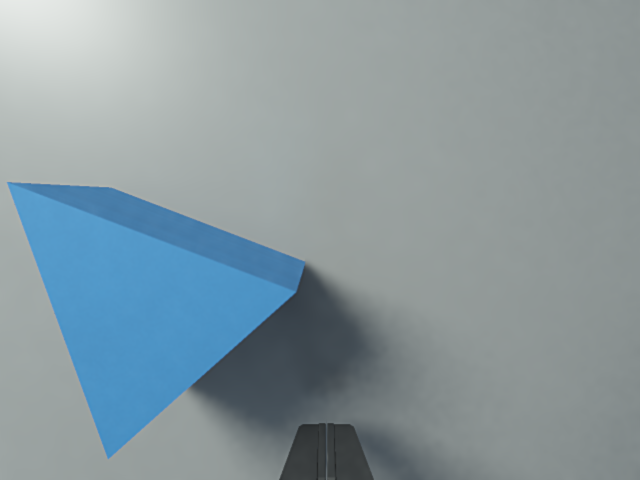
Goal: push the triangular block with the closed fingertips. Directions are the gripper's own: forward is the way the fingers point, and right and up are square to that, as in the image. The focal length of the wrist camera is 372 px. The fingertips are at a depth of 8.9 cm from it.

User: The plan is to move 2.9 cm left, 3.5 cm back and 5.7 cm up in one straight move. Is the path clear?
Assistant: No
